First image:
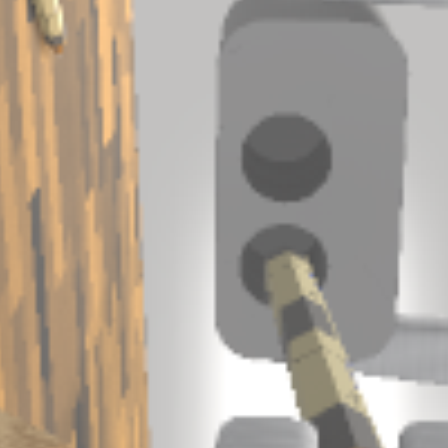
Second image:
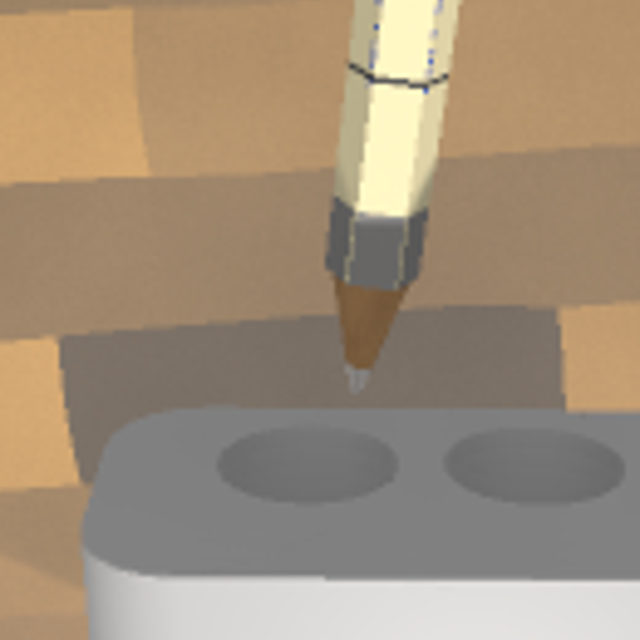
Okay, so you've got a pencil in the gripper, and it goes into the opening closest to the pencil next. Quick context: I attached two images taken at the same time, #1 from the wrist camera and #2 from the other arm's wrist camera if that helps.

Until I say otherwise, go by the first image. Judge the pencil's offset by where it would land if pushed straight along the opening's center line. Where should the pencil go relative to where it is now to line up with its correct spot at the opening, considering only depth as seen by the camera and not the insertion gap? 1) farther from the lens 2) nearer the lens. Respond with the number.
1
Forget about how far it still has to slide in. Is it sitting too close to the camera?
Yes
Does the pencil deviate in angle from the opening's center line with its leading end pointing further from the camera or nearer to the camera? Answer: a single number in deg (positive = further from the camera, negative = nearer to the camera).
+6
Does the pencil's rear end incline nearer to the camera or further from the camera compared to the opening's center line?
nearer
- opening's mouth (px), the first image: (283, 267)
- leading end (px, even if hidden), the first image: (281, 255)
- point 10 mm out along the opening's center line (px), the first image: (284, 285)
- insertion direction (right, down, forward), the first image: [-0.04, -0.32, 0.95]
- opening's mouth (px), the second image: (308, 463)
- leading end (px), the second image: (356, 392)
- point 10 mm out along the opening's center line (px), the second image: (306, 351)
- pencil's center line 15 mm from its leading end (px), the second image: (378, 219)
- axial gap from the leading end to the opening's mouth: 6.2 mm
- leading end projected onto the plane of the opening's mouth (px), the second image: (355, 460)
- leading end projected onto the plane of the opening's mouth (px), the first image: (280, 244)
